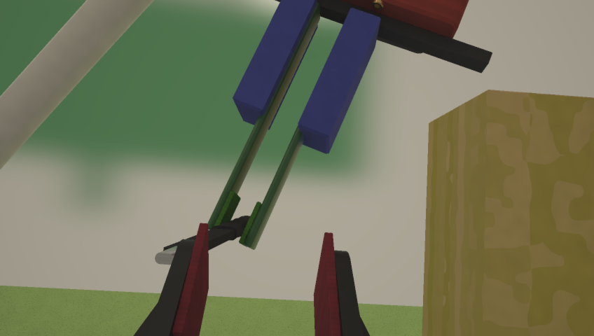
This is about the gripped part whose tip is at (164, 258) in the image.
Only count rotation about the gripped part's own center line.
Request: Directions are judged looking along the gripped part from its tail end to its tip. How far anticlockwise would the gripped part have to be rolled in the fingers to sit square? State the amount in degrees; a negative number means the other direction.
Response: 19
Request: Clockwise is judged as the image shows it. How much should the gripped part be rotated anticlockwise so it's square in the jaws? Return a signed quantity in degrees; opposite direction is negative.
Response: -19
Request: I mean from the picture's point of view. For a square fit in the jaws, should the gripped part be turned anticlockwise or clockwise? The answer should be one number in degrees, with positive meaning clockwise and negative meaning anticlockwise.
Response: 19
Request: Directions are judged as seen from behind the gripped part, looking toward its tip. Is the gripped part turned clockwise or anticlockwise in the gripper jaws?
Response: clockwise
